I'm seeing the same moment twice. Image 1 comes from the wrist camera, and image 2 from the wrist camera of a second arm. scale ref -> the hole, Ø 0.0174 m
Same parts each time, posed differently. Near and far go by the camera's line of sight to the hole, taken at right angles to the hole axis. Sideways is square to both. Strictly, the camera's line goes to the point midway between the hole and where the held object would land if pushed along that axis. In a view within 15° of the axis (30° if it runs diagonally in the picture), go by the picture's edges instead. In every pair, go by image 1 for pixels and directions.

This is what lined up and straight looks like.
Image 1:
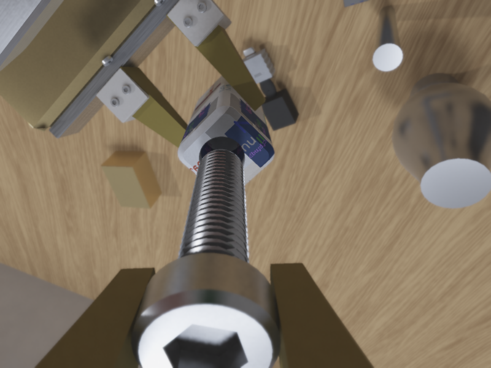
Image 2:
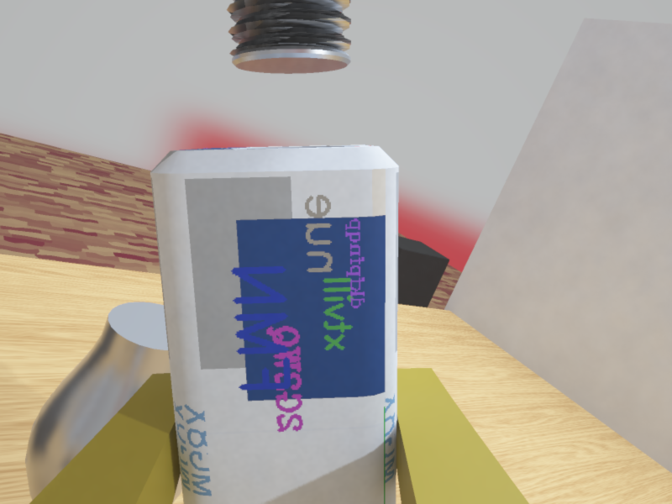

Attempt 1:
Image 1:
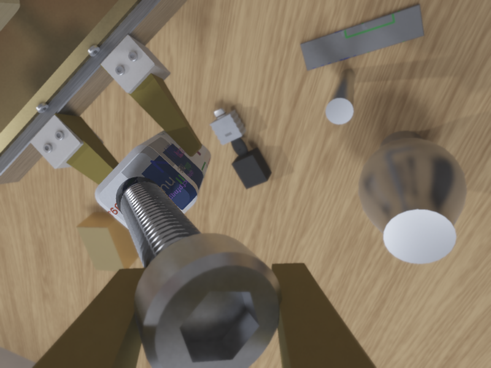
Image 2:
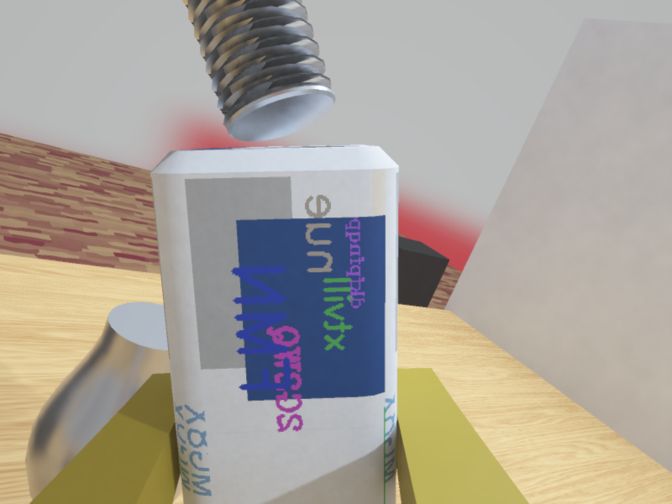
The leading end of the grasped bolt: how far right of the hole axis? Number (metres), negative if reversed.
0.0021

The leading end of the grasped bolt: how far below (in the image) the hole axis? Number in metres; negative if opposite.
-0.0001

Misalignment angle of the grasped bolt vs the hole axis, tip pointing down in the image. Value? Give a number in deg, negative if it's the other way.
1

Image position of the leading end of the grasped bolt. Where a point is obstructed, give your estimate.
(143, 203)

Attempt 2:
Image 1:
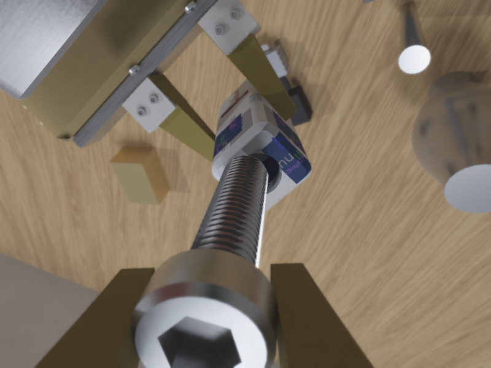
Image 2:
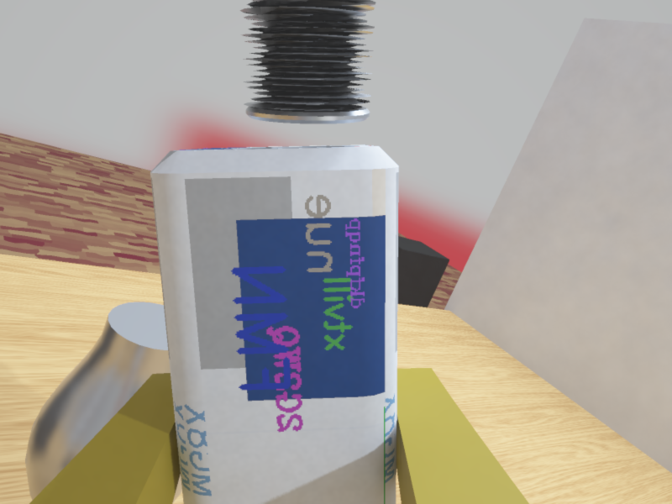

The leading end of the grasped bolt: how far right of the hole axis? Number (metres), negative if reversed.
-0.0043

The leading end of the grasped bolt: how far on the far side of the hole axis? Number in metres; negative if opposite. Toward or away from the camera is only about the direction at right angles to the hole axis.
-0.0021

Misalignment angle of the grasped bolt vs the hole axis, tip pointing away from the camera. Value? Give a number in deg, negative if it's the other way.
5

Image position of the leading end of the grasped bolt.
(245, 175)

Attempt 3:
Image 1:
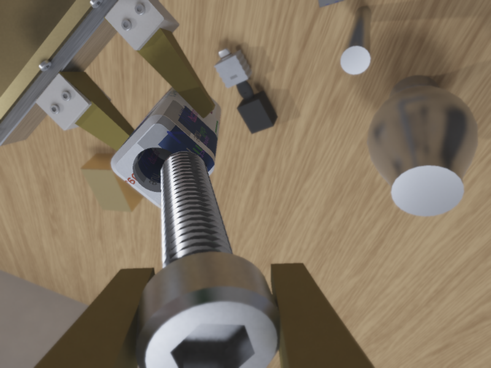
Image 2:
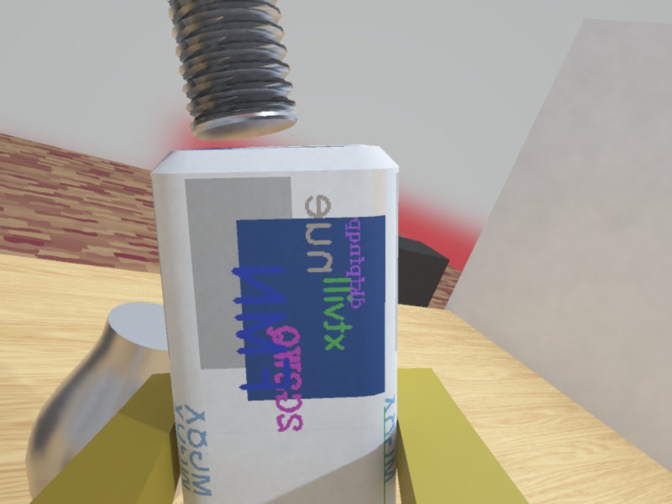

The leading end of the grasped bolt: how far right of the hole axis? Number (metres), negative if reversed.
0.0086

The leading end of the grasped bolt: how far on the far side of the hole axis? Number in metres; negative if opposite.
-0.0045

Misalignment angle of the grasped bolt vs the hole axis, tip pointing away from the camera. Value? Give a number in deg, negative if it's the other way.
5

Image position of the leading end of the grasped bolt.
(184, 171)
